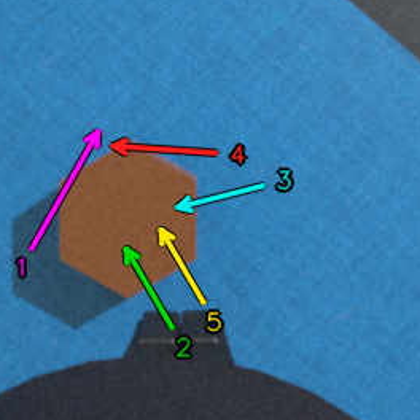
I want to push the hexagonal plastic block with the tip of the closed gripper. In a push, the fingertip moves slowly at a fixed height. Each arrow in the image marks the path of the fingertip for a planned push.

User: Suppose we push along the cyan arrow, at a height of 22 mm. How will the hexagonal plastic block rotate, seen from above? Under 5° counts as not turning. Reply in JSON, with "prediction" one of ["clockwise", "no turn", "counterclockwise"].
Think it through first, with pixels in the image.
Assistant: The push goes from (263, 185) to (177, 207).
In the image, it goes mostly left.
The center of mass is at (131, 215).
The push's line passes through the center of mass.
Pushing left, through the center of mass, slides it with almost no turn.
Answer: {"prediction": "no turn"}
